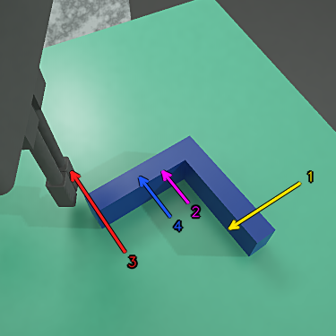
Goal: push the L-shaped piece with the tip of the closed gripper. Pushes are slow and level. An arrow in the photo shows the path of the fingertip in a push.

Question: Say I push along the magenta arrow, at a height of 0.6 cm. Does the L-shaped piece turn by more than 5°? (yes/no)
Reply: no
